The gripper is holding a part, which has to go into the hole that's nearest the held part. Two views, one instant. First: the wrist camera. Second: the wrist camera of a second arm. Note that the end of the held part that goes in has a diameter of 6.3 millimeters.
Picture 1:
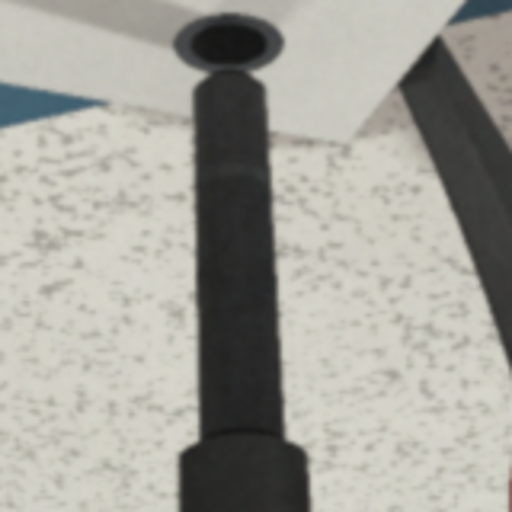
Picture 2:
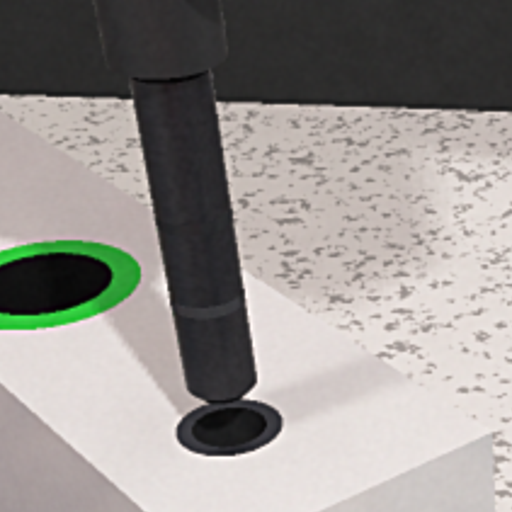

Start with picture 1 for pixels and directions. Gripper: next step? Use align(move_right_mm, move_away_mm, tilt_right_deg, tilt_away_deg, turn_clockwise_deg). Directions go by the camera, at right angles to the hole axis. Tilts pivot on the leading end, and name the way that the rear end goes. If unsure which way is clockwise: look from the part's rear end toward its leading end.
align(0.1, 0.1, 0, 0, 0)

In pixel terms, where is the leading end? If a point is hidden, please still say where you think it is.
(229, 83)

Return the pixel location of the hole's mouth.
(228, 44)

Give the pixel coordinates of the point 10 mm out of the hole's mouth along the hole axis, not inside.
(232, 151)

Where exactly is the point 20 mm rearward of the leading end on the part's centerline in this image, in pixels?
(237, 318)

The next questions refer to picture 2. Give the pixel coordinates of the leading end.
(223, 391)

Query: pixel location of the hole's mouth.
(229, 427)

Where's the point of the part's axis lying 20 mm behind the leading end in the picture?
(187, 179)

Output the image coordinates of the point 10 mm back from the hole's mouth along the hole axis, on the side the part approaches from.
(213, 329)

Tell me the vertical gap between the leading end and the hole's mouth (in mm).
3.8

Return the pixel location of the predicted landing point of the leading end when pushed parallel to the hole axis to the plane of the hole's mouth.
(229, 426)

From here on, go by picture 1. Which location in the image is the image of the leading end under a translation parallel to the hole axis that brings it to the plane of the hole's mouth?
(227, 44)
